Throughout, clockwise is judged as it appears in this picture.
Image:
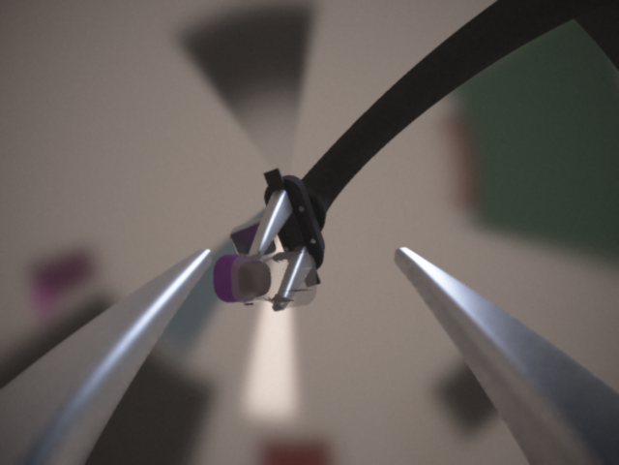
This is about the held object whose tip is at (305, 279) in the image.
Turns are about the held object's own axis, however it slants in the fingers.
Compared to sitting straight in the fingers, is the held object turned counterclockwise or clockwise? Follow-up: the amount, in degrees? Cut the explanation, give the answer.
28° clockwise

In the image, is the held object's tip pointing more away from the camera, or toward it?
toward
